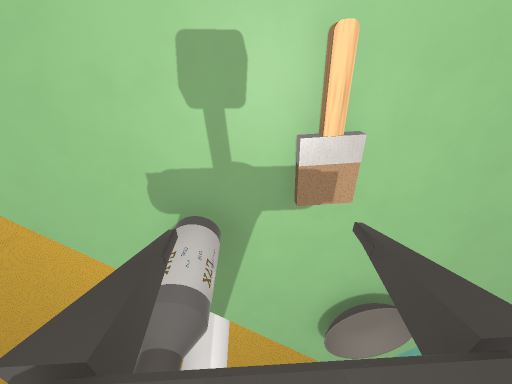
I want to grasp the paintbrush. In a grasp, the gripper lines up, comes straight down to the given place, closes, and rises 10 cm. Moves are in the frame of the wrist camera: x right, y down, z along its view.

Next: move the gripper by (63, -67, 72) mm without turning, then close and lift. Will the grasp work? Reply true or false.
true

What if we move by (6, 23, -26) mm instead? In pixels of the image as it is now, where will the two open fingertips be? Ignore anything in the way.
(168, 294) and (391, 283)

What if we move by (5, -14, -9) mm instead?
(180, 209) and (370, 202)

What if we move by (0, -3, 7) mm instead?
(181, 226) and (348, 220)

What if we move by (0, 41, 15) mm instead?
(185, 292) and (343, 284)
